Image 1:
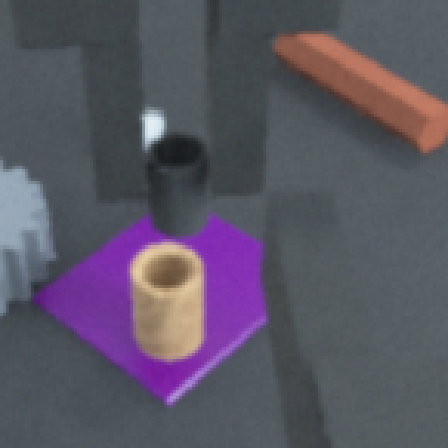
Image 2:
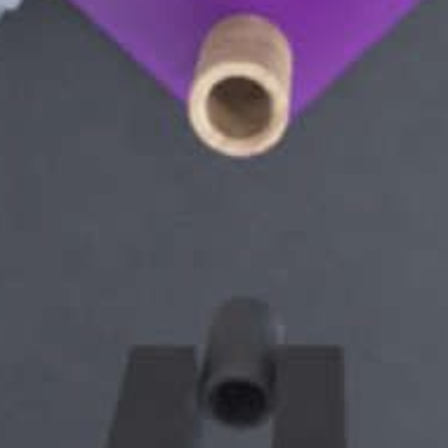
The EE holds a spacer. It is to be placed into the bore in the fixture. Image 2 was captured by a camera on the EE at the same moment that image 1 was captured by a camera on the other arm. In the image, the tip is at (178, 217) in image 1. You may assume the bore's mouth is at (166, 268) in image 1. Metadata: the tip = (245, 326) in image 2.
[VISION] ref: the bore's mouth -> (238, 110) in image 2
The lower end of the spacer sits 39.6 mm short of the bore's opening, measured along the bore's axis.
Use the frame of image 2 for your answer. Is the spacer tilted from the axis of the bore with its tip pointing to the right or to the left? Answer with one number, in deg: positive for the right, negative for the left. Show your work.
Tip at (245, 326)
10 mm back along its center line: (241, 363)
If it were straight, that would be at (242, 361)
The difference has a component of 0.0 px to the right
At about 6.01 px/mm, that's 0.0 / 6.01 = 0.0 mm
Its rear end leans asin(0.0 / 10) = 0° that way
So: 0
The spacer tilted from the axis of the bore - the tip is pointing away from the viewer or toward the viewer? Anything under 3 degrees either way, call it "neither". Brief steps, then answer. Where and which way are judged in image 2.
If it were straight, the spacer would be seen about 35° from end-on
It's seen about 39° from end-on
Its rear end leans 39 - 35 = 4° away from the viewer, so its tip points toward the viewer
So: toward
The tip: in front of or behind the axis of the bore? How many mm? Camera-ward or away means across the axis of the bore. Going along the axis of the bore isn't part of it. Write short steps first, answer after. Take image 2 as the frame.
Image 2: tip at (245, 326), bore at (238, 110)
Image 1: tip at (178, 217), bore at (166, 268)
Let g be the gap along the axis, d the offset away from image 2's camera, and s the offset to the right in image 2
s ≈ 6.3 mm
In image 2 it looks 35.8 mm out along the axis: 0.4 g + 0.92 d - 0.04 s = 35.8
In image 1 it looks 11.2 mm out along the axis: 0.69 g - 0.71 d - 0.1 s = 11.2
Solving: g = 39.7 mm, d = 21.9 mm
So: 21.9 mm behind
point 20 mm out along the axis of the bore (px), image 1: (164, 213)
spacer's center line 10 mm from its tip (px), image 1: (177, 184)
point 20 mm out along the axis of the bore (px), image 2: (230, 156)
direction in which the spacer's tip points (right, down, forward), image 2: [0.02, -0.65, 0.76]
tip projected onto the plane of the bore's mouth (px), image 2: (257, 215)
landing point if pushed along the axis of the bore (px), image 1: (181, 333)
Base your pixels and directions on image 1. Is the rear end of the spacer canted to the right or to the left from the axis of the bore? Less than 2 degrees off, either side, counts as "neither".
neither
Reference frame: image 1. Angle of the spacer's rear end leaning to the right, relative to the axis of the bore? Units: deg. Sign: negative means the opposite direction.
0
